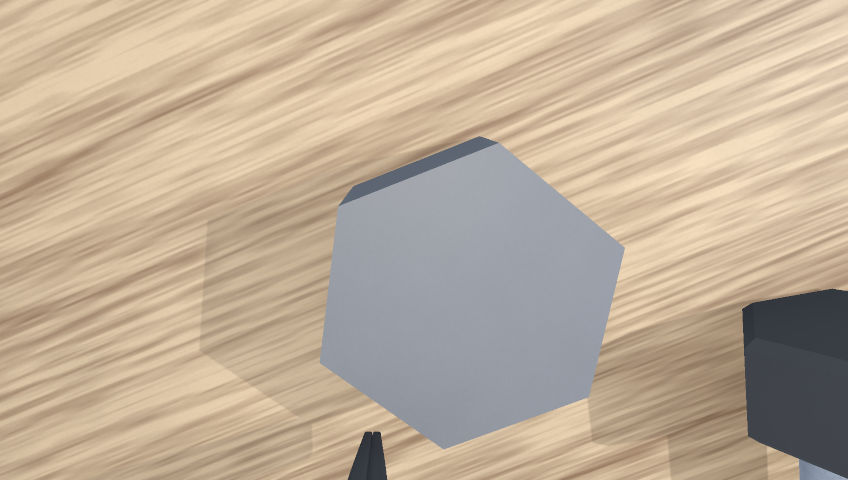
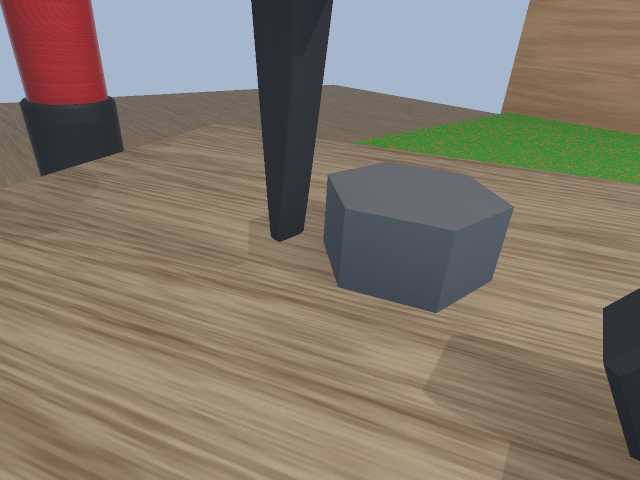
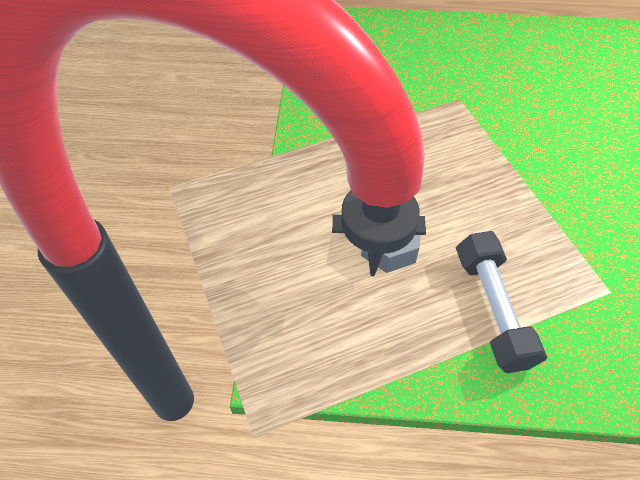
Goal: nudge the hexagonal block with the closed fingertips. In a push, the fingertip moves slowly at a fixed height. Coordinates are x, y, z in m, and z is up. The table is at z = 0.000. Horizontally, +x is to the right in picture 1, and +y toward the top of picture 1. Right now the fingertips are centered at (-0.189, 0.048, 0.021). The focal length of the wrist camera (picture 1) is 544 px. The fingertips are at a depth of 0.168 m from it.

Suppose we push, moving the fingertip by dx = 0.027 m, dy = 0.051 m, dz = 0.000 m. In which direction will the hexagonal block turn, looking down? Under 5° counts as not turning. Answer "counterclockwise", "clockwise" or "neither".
neither
